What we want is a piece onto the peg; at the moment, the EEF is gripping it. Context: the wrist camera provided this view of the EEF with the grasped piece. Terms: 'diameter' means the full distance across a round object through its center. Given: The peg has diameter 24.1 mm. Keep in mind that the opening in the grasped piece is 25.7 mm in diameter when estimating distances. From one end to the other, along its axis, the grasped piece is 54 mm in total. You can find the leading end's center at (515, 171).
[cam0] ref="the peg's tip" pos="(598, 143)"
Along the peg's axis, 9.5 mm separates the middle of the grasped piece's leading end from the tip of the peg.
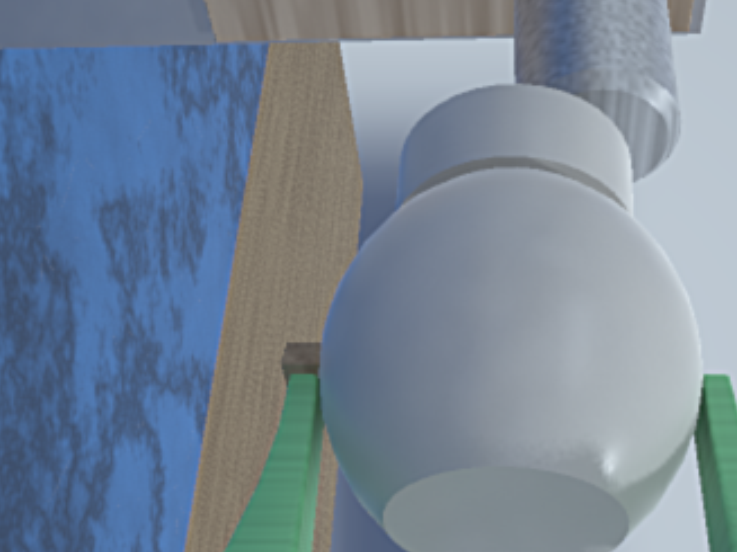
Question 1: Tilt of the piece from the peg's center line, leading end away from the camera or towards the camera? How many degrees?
0°

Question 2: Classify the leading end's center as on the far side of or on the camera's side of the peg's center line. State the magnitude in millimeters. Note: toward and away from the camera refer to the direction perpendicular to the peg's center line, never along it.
Camera's side, 5.0 mm

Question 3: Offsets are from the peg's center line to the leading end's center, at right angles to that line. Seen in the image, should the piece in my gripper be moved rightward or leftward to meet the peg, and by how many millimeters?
Rightward, 11.9 mm

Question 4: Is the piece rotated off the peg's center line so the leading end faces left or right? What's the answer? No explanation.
Right

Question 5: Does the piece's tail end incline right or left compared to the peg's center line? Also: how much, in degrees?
Left, 2°

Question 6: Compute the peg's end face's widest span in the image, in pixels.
139 px

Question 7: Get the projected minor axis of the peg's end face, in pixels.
101 px

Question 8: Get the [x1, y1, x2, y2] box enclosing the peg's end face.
[529, 89, 668, 191]

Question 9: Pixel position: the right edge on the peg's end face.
(668, 139)

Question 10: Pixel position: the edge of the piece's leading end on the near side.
(507, 82)

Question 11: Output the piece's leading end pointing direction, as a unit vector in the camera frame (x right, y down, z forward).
[0.04, -0.86, 0.52]

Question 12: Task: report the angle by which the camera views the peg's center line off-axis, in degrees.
45°

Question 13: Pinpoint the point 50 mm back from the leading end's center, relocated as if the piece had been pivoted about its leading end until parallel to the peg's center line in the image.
(519, 493)
